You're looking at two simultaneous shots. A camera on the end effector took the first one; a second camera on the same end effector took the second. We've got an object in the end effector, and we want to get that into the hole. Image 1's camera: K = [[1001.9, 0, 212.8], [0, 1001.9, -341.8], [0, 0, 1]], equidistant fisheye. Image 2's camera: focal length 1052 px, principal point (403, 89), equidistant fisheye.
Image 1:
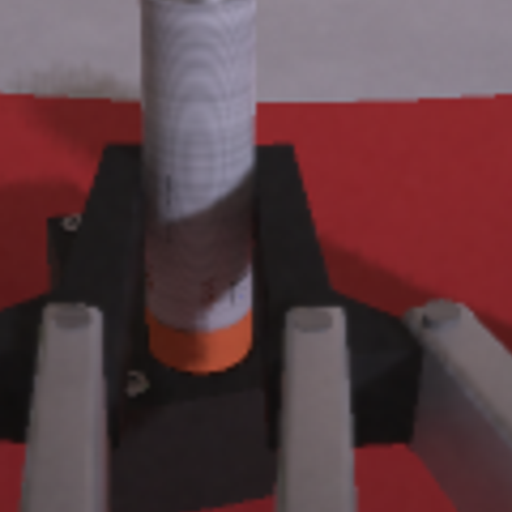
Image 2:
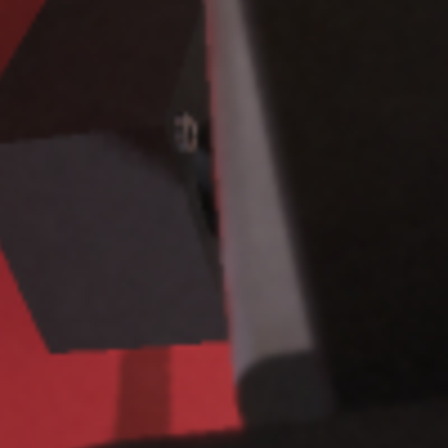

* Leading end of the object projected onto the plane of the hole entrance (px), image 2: (205, 186)
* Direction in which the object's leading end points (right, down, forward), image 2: [-0.99, 0.16, 0.02]
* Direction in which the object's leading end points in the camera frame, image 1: [0.00, 1.00, 0.00]
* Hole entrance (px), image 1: (202, 340)
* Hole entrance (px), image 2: (212, 178)
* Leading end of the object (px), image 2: (225, 184)
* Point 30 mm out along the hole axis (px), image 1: (207, 212)
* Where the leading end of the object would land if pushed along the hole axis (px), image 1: (199, 357)
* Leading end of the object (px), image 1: (199, 345)
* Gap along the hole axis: 3 mm
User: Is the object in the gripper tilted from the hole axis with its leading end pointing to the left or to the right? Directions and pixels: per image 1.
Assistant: Right
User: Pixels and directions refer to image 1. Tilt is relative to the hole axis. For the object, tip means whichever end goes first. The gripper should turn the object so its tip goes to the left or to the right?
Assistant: So the tip goes to the left.
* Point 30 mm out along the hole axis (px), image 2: (395, 158)
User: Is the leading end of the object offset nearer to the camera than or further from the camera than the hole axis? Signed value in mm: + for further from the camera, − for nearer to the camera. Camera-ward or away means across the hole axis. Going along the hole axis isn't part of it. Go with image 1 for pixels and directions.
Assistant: -5
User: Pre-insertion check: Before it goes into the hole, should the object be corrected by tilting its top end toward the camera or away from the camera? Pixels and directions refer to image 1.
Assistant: Its top end should be tilted 3° toward the camera.
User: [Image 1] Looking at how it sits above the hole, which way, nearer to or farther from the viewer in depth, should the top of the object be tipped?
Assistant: Toward the viewer
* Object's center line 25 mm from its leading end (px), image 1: (199, 234)
